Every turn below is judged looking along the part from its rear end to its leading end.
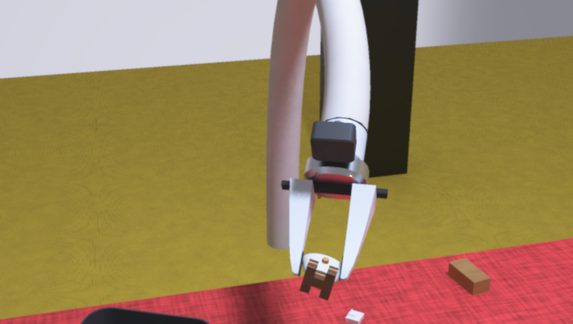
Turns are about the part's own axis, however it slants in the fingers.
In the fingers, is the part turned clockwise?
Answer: no
